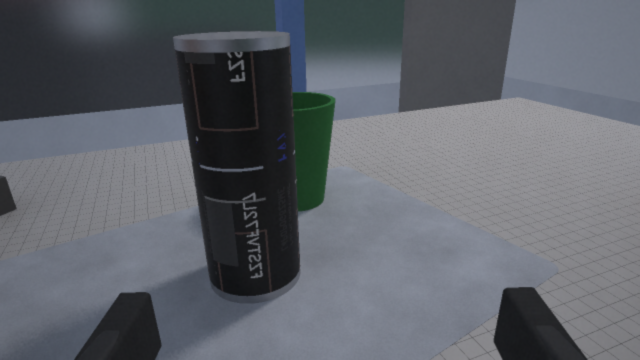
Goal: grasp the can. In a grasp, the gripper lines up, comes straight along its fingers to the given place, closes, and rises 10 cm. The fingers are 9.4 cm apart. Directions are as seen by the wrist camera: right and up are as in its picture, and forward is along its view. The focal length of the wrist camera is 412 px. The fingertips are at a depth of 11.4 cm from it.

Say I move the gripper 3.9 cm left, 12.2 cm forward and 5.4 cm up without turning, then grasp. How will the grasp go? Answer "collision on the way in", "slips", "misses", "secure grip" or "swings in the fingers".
secure grip
